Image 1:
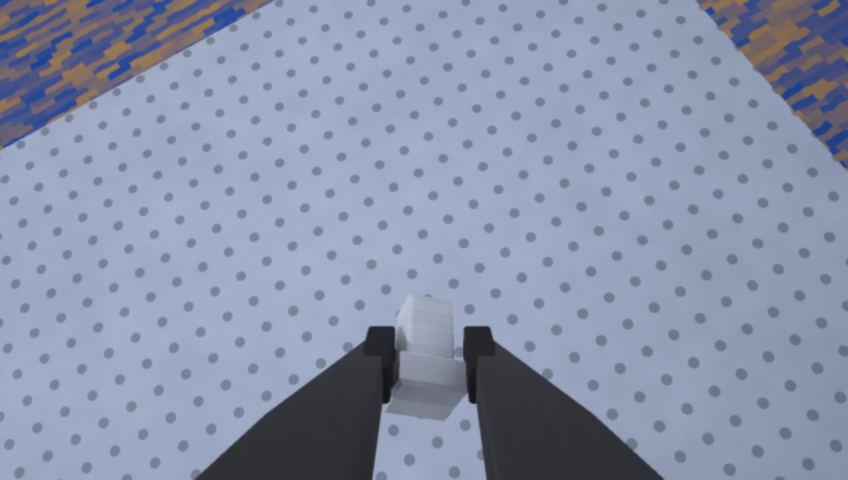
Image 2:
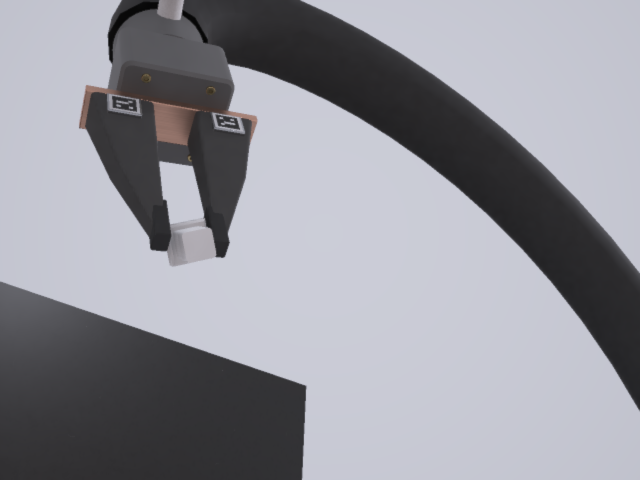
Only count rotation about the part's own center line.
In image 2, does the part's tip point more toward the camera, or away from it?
toward
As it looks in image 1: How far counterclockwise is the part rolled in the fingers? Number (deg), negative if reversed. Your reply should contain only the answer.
-18
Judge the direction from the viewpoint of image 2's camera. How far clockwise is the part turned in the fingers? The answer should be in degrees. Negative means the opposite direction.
-18
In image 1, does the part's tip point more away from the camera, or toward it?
away
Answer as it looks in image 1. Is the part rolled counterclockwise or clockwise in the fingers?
clockwise
